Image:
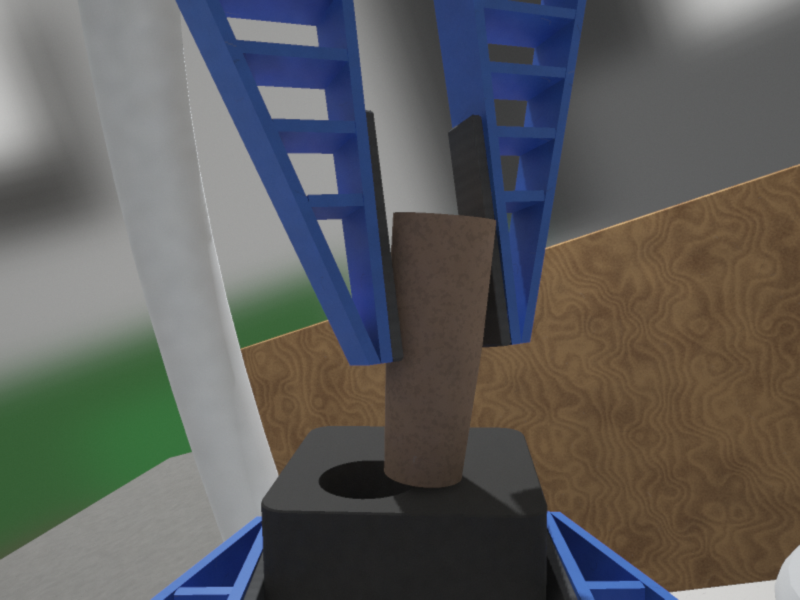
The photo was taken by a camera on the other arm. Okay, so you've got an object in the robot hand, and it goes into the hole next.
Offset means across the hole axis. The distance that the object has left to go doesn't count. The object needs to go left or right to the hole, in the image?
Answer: Left

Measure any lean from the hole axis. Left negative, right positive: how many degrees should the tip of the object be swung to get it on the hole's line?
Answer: 5°

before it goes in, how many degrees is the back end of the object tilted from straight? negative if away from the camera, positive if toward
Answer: -2°

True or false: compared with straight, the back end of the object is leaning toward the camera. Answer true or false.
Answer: false

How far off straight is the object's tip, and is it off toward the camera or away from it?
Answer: 2°, toward the camera
